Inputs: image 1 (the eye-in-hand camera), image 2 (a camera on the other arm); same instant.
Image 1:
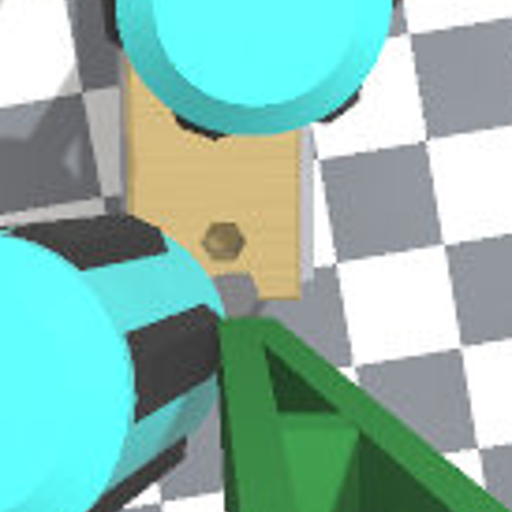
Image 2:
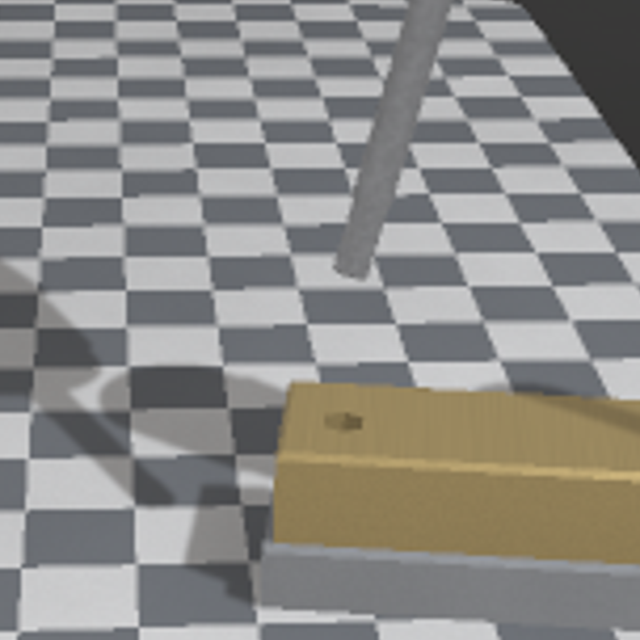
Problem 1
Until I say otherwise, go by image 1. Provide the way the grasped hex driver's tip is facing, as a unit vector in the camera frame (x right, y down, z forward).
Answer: [0.21, 0.10, 0.97]
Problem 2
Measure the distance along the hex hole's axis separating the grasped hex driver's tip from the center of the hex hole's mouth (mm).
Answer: 22 mm
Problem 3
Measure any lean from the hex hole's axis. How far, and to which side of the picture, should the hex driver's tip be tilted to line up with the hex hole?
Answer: 10° to the left
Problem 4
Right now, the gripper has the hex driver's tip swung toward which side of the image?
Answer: Right
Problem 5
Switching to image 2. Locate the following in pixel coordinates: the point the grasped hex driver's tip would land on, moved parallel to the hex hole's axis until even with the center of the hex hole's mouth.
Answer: [343, 425]
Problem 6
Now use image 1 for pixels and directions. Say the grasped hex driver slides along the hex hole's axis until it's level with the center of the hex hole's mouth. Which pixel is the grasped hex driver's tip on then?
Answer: [232, 241]
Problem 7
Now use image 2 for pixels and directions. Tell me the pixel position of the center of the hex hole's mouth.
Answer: [343, 422]
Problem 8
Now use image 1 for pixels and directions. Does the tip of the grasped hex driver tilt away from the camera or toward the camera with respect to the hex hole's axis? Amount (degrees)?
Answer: Away, 15 degrees
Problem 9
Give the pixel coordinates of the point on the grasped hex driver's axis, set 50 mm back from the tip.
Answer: [151, 325]
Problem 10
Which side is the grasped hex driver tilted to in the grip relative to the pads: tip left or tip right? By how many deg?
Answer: Right, 11 degrees
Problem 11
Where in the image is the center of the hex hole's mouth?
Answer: [223, 241]
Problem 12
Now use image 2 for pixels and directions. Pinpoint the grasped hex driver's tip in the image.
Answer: [349, 274]
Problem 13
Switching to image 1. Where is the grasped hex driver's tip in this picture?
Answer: [238, 292]
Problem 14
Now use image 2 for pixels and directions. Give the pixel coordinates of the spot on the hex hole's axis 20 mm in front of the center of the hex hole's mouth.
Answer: [348, 286]
